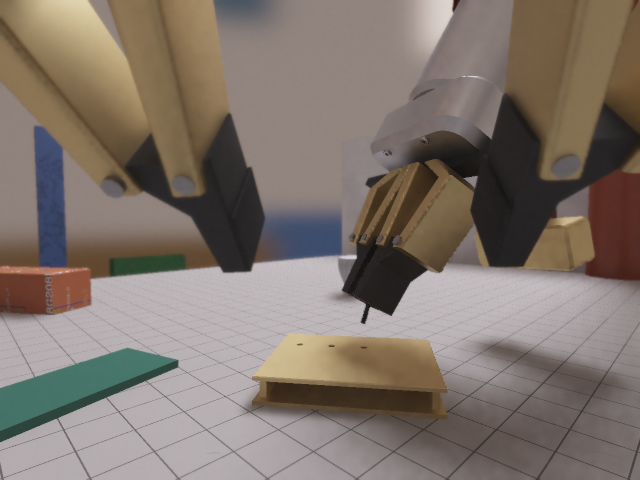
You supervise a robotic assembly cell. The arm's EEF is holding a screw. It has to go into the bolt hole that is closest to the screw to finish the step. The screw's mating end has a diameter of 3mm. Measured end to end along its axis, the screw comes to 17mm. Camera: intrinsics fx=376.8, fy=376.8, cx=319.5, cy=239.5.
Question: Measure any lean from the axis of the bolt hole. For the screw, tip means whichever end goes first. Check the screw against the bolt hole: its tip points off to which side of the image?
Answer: Left
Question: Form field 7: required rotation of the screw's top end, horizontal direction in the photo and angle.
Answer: Left, 16.4°
